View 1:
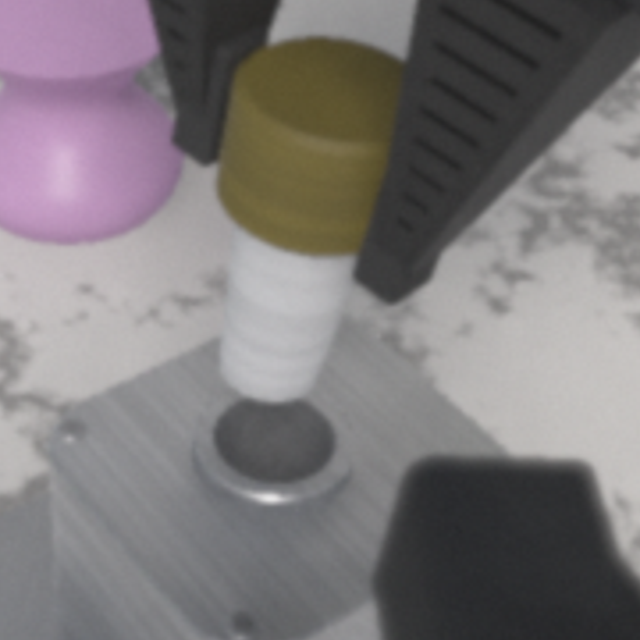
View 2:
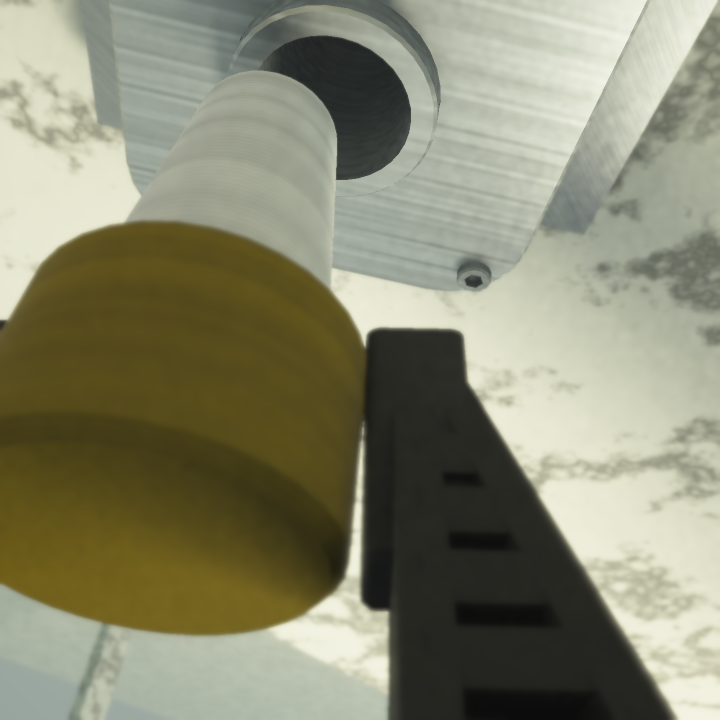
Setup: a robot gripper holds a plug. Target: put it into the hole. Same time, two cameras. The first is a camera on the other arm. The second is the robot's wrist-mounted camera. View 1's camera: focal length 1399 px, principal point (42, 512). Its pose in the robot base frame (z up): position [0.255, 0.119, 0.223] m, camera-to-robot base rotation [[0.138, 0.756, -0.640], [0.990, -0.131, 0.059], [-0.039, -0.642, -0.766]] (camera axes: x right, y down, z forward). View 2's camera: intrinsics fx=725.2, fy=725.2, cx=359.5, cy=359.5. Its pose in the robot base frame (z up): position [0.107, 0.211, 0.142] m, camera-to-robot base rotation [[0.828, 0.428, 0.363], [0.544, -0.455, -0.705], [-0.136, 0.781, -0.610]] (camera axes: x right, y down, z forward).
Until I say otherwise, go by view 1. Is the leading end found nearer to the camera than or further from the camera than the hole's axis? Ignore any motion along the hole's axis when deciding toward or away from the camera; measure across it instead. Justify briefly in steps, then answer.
View 1: leading end at (268, 366), hole at (274, 437)
View 2: leading end at (267, 138), hole at (330, 114)
Let g be the gap along the axis, d the offset away from view 1's camera, and s the offset to the right in view 1
s ≈ -2.1 mm
In view 1 it looks 9.9 mm out along the axis: 0.69 g + 0.73 d + 0.01 s = 9.9
In view 2 it looks 4.1 mm out along the axis: 0.57 g - 0.49 d - 0.66 s = 4.1
Solving: g = 9.1 mm, d = 5.0 mm
Answer: Further
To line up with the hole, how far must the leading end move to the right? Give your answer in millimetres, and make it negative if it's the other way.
2.1
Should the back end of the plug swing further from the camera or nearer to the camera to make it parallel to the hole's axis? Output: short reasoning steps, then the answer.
If it were straight, the plug would be seen about 46° from end-on
It's seen about 48° from end-on
Its back end leans 48 - 46 = 2° further from the camera, so its leading end points nearer to the camera
Answer: Nearer
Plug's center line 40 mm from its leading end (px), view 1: (328, 125)
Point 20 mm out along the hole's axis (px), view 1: (287, 335)
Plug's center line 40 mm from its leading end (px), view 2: (161, 479)
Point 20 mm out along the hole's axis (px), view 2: (295, 238)
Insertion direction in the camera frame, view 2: [0.14, -0.78, 0.61]
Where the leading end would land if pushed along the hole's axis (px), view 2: (285, 88)
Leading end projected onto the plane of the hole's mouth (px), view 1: (263, 411)
